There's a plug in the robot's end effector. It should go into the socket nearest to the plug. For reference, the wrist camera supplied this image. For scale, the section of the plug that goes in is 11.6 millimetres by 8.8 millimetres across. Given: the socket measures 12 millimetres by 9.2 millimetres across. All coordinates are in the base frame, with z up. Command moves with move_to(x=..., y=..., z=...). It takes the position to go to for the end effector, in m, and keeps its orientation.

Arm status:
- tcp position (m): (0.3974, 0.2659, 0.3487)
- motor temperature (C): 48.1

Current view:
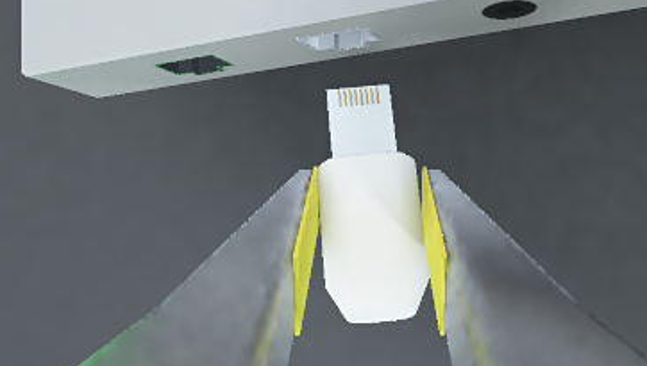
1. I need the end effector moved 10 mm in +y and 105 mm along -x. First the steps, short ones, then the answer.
Now at (0.3974, 0.2659, 0.3487)
Move by (-0.1050, 0.0100, 0.0000)
x: 0.3974 - 0.1050 = 0.2924
y: 0.2659 + 0.0100 = 0.2759
z: 0.3487 + 0.0000 = 0.3487
Answer: move_to(x=0.2924, y=0.2759, z=0.3487)
